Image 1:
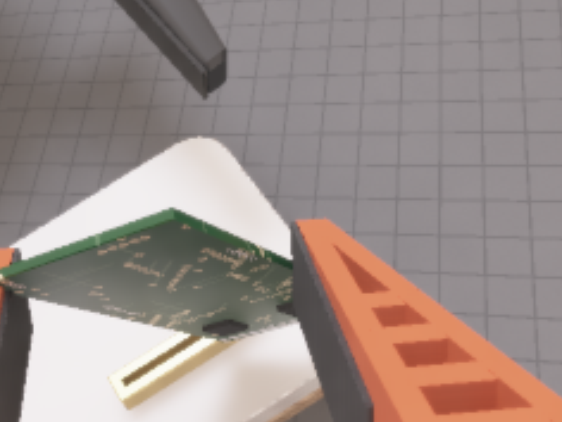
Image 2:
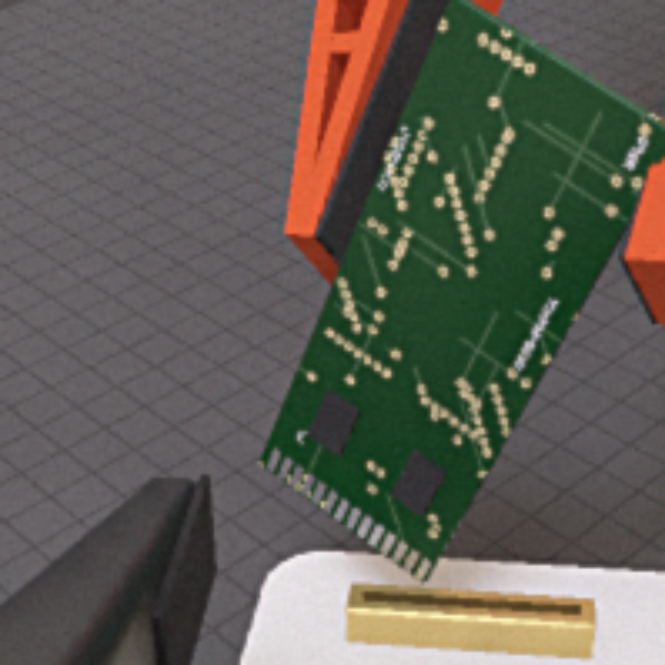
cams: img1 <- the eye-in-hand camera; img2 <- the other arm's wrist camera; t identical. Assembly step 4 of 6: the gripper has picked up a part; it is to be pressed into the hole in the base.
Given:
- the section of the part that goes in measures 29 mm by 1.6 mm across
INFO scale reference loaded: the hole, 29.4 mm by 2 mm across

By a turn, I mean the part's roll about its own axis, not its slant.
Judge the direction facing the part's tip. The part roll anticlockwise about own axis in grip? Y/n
No
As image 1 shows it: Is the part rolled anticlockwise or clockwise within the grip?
Anticlockwise
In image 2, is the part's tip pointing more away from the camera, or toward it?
Away
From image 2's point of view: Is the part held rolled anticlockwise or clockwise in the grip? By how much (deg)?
Anticlockwise, 4 degrees
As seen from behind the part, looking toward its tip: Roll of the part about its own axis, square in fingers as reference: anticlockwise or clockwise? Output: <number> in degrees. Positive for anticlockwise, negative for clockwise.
4
